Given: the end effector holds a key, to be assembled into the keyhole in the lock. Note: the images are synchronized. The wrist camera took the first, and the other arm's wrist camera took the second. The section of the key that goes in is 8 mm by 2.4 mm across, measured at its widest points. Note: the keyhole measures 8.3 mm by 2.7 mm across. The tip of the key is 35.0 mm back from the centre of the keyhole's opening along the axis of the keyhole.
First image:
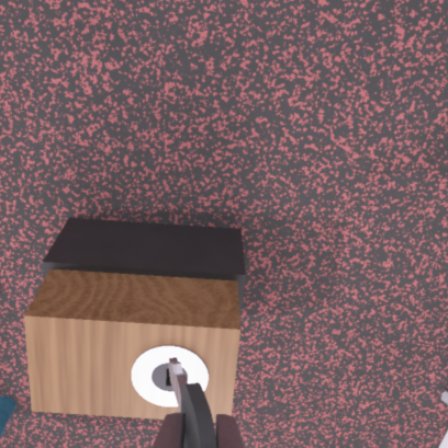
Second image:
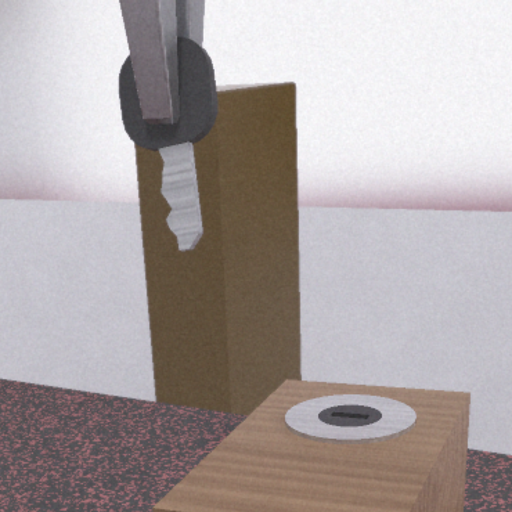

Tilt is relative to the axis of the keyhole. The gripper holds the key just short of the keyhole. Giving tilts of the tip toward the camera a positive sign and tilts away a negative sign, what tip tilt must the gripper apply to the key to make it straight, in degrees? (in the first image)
+11°
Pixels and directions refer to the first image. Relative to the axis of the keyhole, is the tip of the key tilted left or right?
Left
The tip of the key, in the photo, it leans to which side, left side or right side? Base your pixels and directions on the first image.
left
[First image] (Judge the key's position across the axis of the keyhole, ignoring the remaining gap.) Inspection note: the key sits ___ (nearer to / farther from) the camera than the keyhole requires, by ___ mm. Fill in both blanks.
Nearer to, 38.1 mm
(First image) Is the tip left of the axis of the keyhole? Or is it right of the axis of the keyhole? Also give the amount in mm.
Right, 0.4 mm
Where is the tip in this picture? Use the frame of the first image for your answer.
[172, 361]
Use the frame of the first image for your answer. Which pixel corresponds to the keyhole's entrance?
[169, 377]
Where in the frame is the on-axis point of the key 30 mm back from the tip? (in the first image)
[194, 431]
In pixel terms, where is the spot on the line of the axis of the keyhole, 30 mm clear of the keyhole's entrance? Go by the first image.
[162, 444]
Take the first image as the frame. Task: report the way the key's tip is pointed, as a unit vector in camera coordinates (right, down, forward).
[-0.23, -0.22, 0.95]
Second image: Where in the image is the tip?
[186, 249]
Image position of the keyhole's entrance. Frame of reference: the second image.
[349, 415]
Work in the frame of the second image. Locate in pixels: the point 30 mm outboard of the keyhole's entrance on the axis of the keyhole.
[350, 279]
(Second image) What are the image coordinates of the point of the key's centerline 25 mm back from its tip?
[172, 133]
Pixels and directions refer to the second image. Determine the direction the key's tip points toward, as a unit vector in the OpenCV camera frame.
[0.12, 0.98, 0.14]
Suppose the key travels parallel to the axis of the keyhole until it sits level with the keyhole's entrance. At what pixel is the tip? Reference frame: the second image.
[196, 399]
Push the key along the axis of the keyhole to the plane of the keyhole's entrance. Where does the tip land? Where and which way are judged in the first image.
[180, 291]
